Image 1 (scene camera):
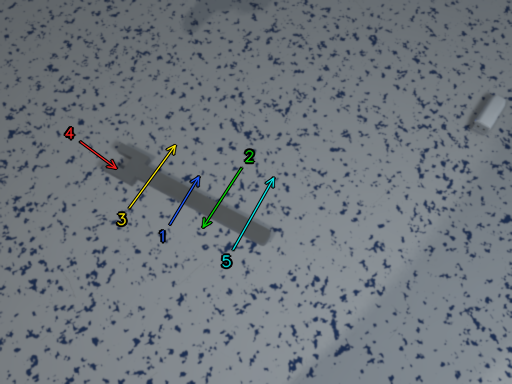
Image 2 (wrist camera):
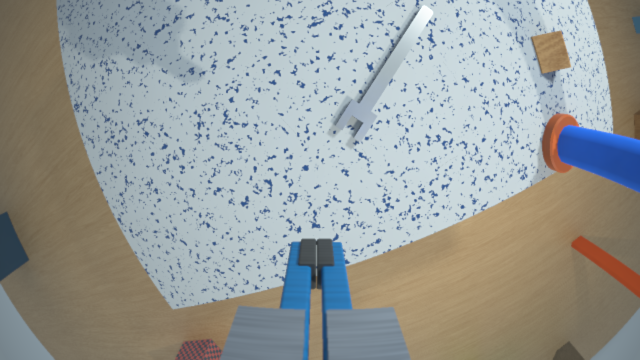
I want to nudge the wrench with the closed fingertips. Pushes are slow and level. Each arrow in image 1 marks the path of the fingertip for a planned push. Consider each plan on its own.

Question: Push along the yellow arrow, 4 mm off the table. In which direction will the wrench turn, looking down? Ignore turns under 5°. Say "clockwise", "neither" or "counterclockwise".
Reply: clockwise

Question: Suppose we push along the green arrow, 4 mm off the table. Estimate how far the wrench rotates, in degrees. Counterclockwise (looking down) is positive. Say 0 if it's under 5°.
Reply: -23
